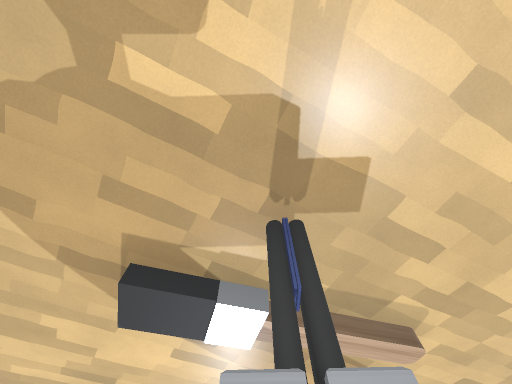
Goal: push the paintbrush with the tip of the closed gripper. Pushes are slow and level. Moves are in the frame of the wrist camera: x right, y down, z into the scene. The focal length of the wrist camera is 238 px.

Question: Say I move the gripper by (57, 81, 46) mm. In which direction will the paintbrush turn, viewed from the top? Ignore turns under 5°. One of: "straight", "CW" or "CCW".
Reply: CW

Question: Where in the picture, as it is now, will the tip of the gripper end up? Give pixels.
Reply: (370, 351)

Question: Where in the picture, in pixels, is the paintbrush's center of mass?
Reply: (261, 320)

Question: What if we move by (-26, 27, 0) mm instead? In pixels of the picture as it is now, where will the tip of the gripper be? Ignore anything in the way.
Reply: (219, 292)

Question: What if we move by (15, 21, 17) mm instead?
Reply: (311, 266)
